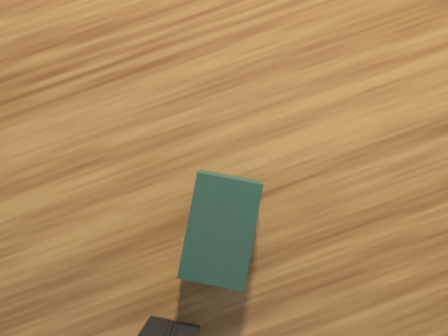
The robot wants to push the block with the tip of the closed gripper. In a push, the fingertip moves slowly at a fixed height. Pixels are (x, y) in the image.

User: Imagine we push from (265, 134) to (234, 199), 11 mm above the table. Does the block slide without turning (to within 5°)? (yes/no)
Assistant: yes
